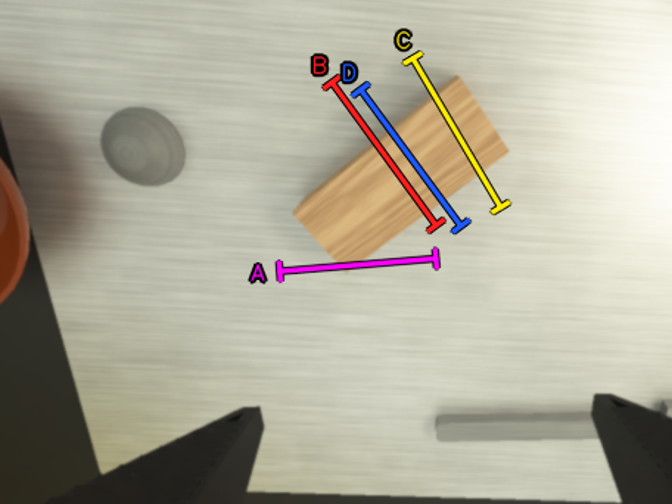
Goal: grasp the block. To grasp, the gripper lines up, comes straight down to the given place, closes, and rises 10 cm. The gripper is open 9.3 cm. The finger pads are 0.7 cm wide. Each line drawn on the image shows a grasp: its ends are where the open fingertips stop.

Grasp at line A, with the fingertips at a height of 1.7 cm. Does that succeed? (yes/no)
no
